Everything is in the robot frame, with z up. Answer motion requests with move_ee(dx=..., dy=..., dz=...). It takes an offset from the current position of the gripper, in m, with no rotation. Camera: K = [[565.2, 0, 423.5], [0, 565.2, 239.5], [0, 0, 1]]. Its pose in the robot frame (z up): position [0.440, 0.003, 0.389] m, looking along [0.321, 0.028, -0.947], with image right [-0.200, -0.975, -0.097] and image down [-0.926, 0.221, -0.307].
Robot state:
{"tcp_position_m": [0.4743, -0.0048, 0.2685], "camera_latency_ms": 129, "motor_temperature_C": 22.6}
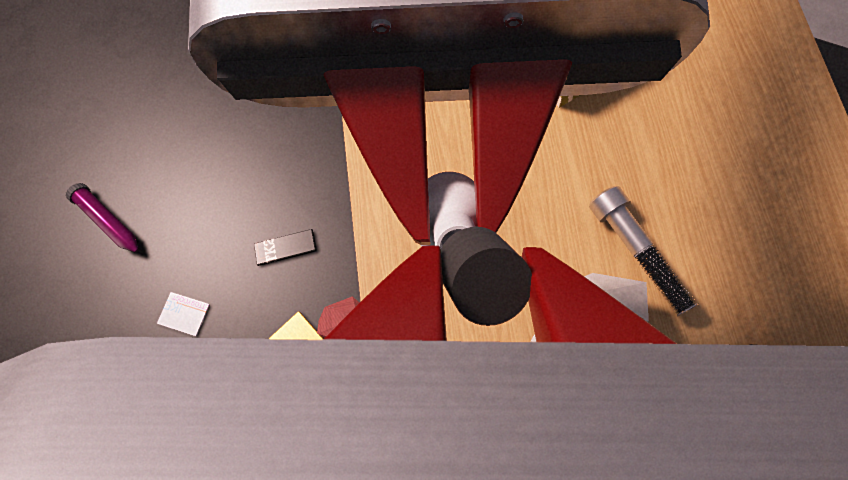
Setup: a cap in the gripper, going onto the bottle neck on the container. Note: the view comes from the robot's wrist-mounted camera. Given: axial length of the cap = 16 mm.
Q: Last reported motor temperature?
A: 22.6 C
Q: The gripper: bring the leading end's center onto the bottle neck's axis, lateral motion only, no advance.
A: move_ee(dx=-0.0010, dy=0.0024, dz=-0.0008)
